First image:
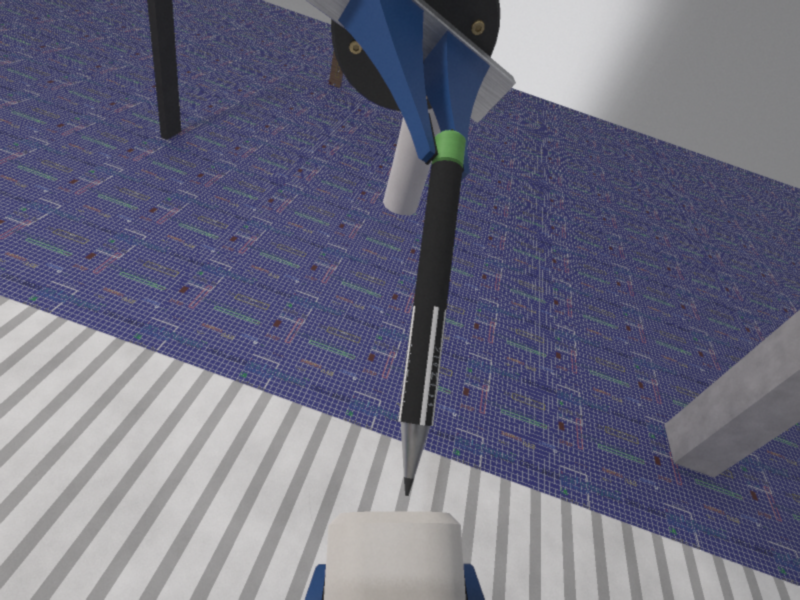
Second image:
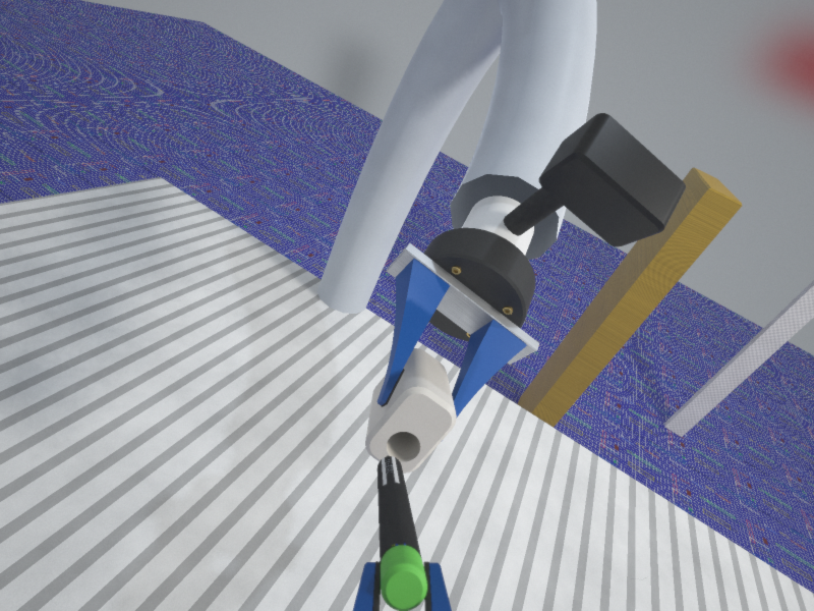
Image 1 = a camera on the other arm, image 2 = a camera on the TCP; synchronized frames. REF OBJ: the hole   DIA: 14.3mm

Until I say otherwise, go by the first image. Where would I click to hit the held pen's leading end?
(406, 495)
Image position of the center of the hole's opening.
(388, 519)
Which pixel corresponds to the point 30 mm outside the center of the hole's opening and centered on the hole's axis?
(389, 396)
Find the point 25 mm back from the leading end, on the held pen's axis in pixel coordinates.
(419, 395)
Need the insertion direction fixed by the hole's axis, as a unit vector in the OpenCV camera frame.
[0.00, 0.88, -0.47]
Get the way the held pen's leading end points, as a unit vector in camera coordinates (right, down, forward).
[-0.13, 0.97, -0.19]
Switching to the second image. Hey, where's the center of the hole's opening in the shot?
(403, 446)
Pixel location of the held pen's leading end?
(388, 456)
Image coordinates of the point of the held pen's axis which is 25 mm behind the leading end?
(390, 474)
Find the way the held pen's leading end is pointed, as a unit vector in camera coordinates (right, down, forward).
[-0.06, 0.04, 1.00]
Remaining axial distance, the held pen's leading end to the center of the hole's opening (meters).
0.006 m
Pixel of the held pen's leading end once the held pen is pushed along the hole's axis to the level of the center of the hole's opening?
(388, 448)
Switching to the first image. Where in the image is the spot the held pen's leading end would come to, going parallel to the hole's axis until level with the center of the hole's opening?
(407, 520)
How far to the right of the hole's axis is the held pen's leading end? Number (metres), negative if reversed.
0.004
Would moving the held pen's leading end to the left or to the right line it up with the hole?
left
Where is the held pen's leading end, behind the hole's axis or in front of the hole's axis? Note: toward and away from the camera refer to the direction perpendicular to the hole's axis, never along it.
behind
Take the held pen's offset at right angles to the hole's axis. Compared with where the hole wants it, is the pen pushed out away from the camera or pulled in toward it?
Pushed out
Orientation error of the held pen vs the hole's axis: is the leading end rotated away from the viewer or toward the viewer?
away
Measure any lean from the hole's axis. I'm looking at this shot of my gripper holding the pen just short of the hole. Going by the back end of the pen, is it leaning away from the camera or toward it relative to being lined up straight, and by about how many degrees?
Toward the camera, 17°
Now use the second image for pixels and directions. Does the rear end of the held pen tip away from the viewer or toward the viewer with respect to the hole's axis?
toward
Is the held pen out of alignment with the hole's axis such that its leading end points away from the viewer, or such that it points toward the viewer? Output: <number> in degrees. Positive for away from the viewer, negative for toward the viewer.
18
